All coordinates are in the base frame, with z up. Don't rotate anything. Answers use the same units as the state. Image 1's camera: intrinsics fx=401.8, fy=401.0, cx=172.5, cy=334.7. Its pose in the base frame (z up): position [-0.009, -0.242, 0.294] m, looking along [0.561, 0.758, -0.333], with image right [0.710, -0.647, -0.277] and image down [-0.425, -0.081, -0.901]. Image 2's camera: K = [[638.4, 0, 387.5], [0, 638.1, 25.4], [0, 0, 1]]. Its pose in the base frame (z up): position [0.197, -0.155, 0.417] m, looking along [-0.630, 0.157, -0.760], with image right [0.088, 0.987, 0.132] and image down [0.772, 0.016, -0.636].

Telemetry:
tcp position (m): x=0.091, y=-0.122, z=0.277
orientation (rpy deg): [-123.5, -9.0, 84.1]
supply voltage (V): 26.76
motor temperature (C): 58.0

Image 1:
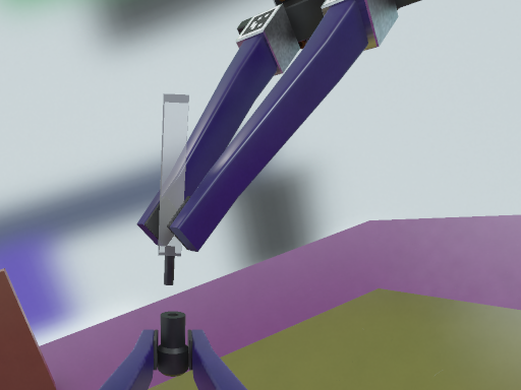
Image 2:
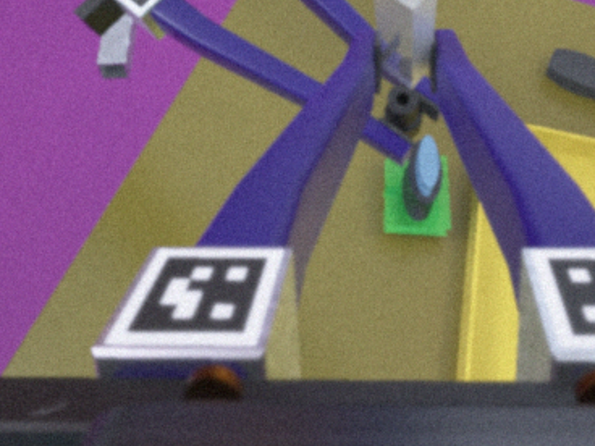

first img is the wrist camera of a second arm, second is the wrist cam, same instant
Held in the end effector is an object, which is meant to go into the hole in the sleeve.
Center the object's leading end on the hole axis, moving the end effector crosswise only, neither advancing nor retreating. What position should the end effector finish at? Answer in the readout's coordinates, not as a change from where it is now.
x=0.092, y=-0.123, z=0.277
